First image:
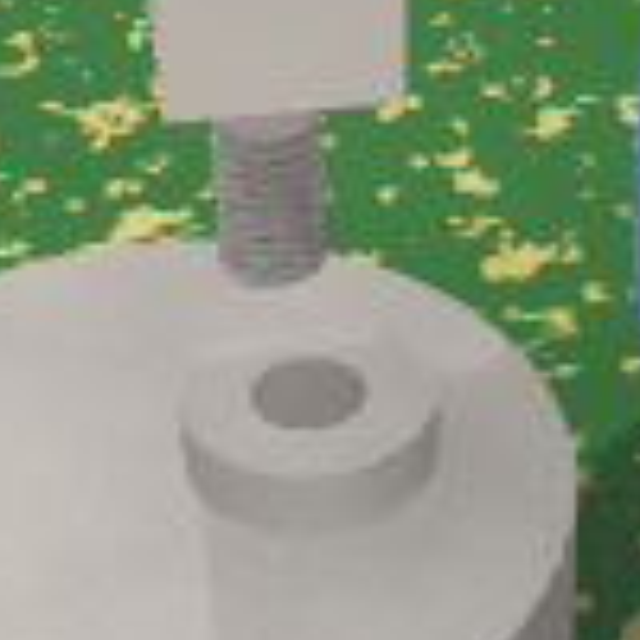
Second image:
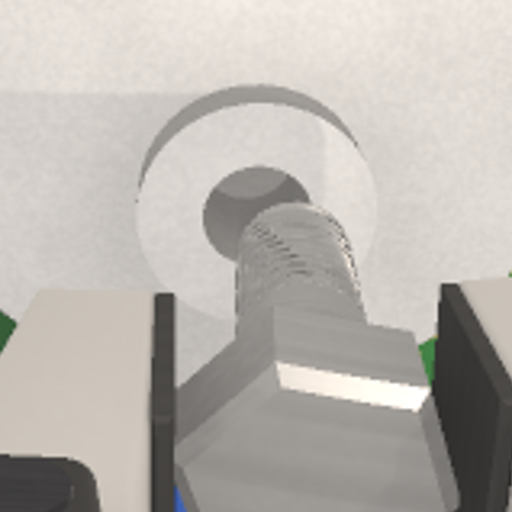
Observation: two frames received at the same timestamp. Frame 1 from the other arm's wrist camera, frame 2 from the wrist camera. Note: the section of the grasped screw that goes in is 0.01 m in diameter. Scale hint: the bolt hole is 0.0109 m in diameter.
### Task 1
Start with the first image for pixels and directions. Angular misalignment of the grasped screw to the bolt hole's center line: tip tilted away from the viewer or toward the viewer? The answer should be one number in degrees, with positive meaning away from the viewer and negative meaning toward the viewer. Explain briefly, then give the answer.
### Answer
Tip at (273,256)
10 mm back along its center line: (268,166)
If it were straight, that would be at (267,163)
The difference has a component of 3.3 px toward the viewer
At about 6.17 px/mm, that's 3.3 / 6.17 = 0.5 mm
Its tail end leans asin(0.5 / 10) = 3° that way, so its tip points away from the viewer
Answer: +3

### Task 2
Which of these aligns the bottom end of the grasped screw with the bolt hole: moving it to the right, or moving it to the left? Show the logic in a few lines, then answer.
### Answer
Tip at (273,256), bolt hole at (308,392)
Gap along the axis ≈ 14.4 mm
Pushed straight in, it lands at (281,381)
Its miss has a component of 26.9 px to the left
Scale that way ≈ 10.74 px/mm
Offset = 26.9 / 10.74 = 2.5 mm
Answer: right

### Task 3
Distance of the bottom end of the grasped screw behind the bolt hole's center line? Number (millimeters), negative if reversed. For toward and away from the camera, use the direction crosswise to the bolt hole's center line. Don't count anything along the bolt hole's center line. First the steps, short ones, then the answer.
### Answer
The first image: tip at (273,256), bolt hole at (308,392)
The second image: tip at (293,251), bolt hole at (257,217)
Let g be the gap along the axis, d the offset away from the first image's camera, and s the offset to the right in the first image
s ≈ -2.5 mm
In the first image it looks 12.4 mm out along the axis: 0.78 g + 0.62 d = 12.4
In the second image it looks 2.5 mm across the axis (right is positive): 0.97 d - 0.25 s = 2.5
Solving: g = 14.4 mm, d = 1.9 mm
Answer: +1.9

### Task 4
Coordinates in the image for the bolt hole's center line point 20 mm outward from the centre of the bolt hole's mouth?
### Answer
(298,215)

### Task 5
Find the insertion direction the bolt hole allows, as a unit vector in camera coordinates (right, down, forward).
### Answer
[-0.02, 0.81, 0.59]

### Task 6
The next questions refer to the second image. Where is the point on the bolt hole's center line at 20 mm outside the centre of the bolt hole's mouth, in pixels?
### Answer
(273,304)

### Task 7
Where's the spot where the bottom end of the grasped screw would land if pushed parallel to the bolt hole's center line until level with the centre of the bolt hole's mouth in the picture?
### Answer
(279,194)
